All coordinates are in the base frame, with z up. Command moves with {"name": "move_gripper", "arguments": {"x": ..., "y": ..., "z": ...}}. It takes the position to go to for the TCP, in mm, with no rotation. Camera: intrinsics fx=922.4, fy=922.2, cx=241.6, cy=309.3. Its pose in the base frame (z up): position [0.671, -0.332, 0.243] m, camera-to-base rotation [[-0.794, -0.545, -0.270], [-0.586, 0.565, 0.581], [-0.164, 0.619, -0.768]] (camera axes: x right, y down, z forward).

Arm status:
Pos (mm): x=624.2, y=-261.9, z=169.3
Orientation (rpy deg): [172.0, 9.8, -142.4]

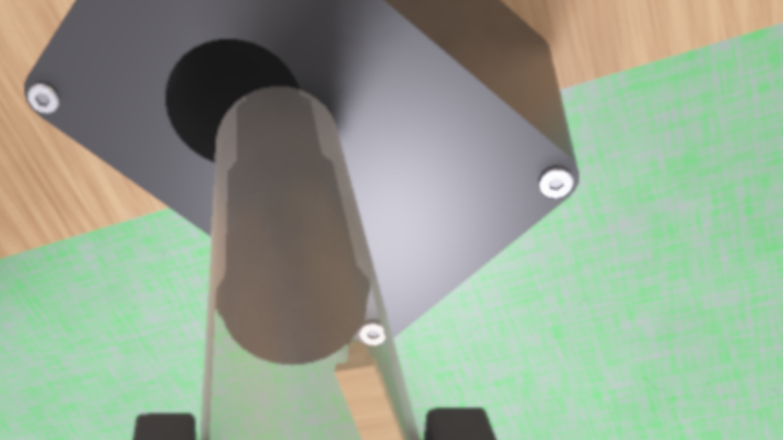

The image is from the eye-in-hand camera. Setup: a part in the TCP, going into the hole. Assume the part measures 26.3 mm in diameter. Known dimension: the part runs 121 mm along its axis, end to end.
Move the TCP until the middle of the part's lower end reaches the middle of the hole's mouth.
{"name": "move_gripper", "arguments": {"x": 636.3, "y": -260.9, "z": 165.2}}

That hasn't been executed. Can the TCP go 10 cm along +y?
{"name": "move_gripper", "arguments": {"x": 624.2, "y": -161.9, "z": 169.3}}
